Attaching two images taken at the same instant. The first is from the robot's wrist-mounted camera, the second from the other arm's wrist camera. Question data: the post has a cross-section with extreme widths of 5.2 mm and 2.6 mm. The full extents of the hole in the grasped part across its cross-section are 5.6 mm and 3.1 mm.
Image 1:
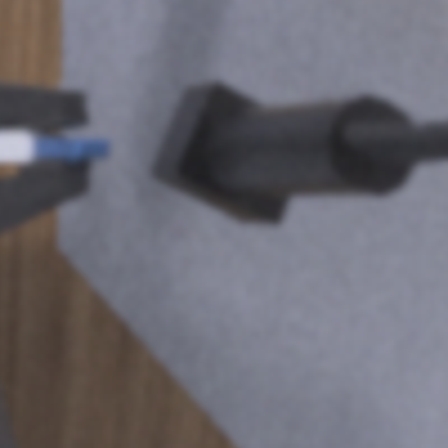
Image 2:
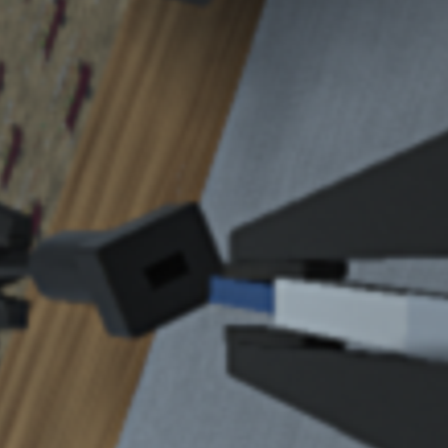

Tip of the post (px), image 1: (94, 148)
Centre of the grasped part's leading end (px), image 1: (217, 155)
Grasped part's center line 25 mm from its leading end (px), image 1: (310, 149)
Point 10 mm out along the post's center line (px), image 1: (123, 149)
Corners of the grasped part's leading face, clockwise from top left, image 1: (186, 83), (286, 136), (248, 227), (146, 175)
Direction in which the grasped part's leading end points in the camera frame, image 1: [-0.36, 0.04, 0.93]
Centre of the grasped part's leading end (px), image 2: (166, 270)
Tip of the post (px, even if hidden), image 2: (231, 290)
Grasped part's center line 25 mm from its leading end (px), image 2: (97, 267)
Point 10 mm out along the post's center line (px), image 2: (196, 284)
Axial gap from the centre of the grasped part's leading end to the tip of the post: 3.0 cm
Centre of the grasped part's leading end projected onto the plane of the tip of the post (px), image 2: (268, 284)
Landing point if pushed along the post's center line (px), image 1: (122, 153)

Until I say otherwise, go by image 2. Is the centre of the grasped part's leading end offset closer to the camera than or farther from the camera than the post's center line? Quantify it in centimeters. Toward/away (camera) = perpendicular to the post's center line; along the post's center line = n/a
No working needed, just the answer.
0.4 cm farther

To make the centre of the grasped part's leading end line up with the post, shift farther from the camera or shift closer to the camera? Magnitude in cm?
0.4 cm closer

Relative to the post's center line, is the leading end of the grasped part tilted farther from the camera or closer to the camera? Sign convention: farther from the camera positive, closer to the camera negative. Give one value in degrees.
1

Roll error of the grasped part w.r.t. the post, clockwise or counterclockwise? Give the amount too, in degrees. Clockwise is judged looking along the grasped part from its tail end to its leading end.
25° clockwise

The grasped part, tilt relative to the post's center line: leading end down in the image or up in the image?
Up

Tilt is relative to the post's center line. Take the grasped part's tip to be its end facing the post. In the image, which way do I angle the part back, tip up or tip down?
Tip down

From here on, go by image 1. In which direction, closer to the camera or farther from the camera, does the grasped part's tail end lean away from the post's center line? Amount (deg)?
1° closer
